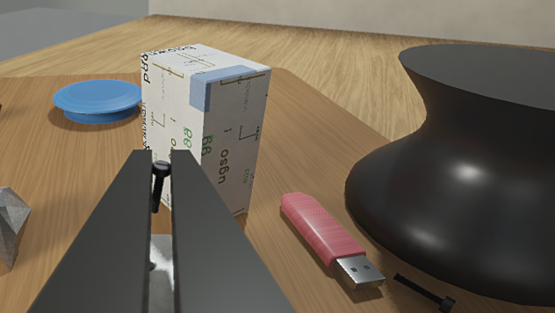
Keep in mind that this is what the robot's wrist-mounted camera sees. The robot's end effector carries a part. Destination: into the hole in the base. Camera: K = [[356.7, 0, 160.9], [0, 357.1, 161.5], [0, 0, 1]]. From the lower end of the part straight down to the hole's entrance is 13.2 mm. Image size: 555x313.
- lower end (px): (154, 210)
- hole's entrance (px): (148, 265)
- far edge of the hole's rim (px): (148, 260)
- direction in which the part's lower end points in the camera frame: [-0.15, 0.84, 0.52]
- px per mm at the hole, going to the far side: 2.4
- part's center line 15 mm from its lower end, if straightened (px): (153, 171)
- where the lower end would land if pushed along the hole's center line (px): (154, 240)
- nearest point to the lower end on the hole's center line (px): (147, 233)
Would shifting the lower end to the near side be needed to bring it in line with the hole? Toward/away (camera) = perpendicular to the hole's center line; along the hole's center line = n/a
yes
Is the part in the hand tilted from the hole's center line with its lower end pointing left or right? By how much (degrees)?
left, 8°
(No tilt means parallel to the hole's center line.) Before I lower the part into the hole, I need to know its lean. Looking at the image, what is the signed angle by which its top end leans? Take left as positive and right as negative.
-8°
